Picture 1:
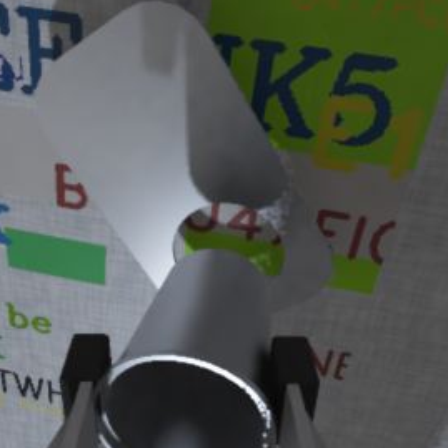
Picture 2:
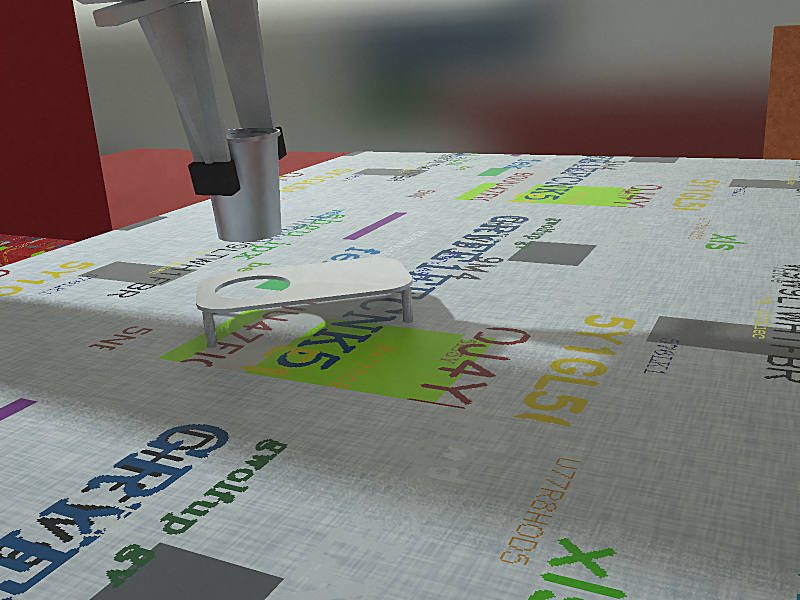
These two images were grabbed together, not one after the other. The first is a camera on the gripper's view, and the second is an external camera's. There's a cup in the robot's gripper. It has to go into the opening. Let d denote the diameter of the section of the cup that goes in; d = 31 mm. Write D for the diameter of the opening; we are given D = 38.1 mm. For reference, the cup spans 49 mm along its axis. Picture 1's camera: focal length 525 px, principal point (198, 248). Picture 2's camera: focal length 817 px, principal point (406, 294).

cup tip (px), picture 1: (217, 295)
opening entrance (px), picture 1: (227, 254)
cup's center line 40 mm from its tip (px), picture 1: (189, 395)
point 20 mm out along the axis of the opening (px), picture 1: (218, 287)
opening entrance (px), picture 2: (252, 286)
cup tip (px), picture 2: (250, 234)
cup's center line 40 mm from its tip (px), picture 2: (240, 153)
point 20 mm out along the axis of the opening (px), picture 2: (248, 248)
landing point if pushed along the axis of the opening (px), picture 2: (256, 287)
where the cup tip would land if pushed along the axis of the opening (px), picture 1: (230, 247)

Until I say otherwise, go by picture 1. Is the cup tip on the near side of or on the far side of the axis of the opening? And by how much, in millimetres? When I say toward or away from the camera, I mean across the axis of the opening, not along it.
near side, 2.8 mm

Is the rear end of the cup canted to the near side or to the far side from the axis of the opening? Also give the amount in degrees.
0.0 deg

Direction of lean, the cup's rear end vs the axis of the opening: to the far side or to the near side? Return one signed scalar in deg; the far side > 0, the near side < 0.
0.0

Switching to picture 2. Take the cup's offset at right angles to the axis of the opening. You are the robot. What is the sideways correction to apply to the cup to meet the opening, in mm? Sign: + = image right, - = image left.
-1.8 mm

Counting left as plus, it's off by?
-1.8 mm
